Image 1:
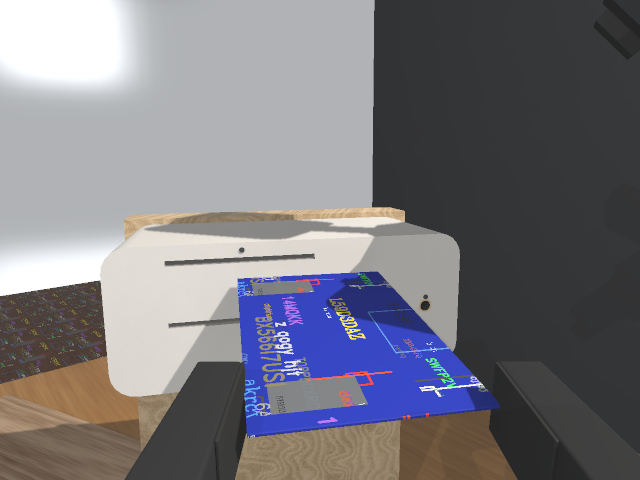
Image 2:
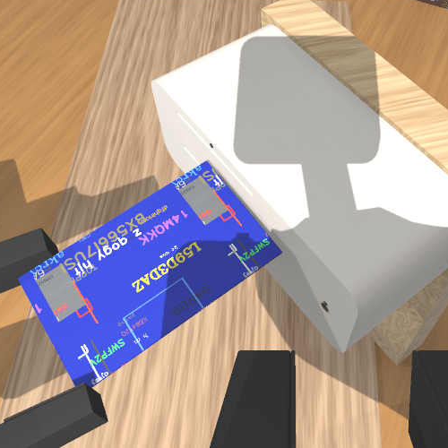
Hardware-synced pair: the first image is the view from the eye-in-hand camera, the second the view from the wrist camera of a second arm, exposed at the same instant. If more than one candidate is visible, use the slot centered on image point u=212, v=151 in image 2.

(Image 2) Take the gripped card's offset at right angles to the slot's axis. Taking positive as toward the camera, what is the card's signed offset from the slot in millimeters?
+8 mm
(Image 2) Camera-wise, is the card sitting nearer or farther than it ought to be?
nearer
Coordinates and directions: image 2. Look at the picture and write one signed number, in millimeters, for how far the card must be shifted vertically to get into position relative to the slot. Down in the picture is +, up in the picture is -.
-25 mm
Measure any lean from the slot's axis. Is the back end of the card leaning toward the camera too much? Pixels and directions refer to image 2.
No
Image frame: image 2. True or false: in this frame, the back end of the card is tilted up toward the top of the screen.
False
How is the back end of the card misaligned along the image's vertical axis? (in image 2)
Tilted down
